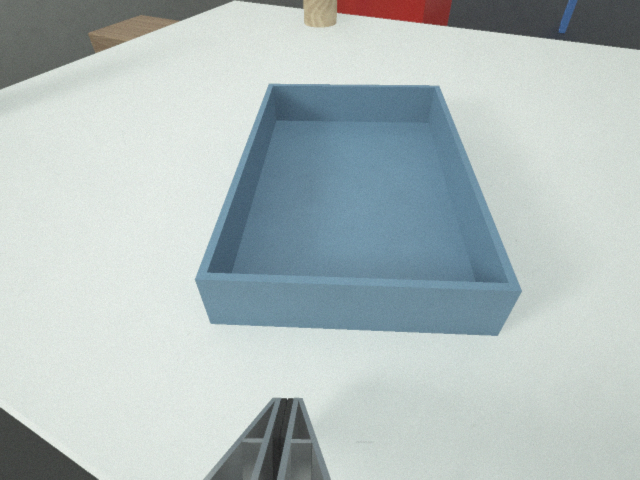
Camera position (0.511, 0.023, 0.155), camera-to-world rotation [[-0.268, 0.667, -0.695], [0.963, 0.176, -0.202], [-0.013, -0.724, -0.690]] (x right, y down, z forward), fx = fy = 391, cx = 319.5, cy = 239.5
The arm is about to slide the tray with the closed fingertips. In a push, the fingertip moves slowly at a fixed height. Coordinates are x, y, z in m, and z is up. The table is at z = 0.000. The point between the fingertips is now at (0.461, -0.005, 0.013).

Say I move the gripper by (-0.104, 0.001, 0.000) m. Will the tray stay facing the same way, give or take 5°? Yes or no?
Yes

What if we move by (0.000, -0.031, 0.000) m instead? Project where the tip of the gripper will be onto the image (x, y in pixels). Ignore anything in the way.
(209, 398)
